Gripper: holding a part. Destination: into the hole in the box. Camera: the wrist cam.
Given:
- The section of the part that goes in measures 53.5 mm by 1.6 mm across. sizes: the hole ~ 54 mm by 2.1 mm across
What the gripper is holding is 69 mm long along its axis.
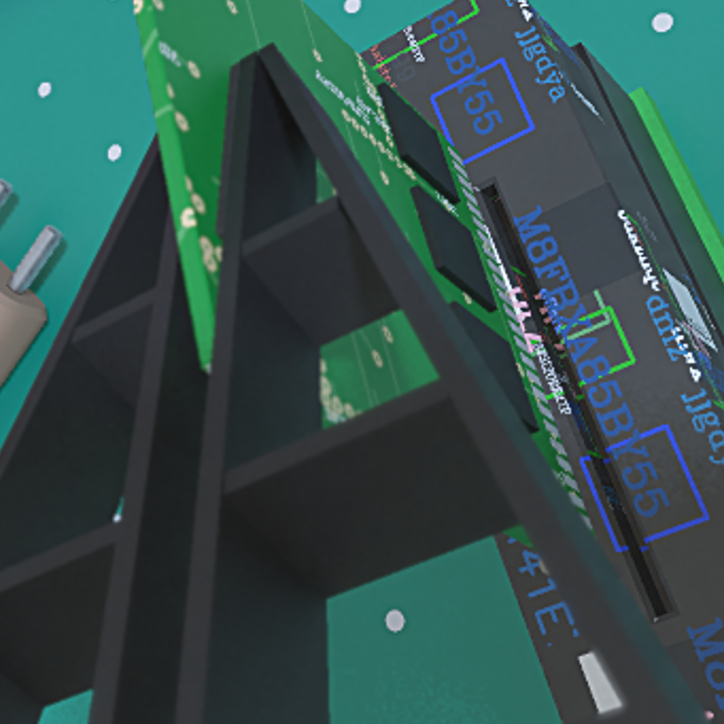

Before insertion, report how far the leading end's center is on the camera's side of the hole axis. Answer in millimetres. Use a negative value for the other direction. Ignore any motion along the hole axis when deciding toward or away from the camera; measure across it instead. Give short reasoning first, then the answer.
Leading end at (520, 344), hole at (567, 382)
Gap along the axis ≈ 13.7 mm
Pushed straight in, it lands at (559, 363)
Its miss has a component of 15.5 px further from the camera
Scale that way ≈ 8.42 px/mm
Offset = 15.5 / 8.42 = 1.8 mm
So: -1.8
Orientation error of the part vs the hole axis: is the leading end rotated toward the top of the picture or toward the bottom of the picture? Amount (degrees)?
down, 6°
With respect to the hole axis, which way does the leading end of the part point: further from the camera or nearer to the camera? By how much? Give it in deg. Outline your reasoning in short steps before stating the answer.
Leading end at (520, 344)
50 mm back along its center line: (283, 157)
If it were straight, that would be at (314, 243)
The difference has a component of 69.4 px further from the camera
At about 10.24 px/mm, that's 69.4 / 10.24 = 6.8 mm
Its back end leans asin(6.8 / 50) = 8° that way, so its leading end points nearer to the camera
So: nearer, 8°
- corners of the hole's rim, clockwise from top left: (478, 191), (493, 184), (671, 608), (654, 614)
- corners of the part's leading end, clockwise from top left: (449, 161), (460, 155), (608, 571), (593, 576)
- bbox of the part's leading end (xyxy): [449, 155, 608, 576]
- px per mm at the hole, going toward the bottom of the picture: 8.5
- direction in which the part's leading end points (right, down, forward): [0.58, 0.43, 0.69]
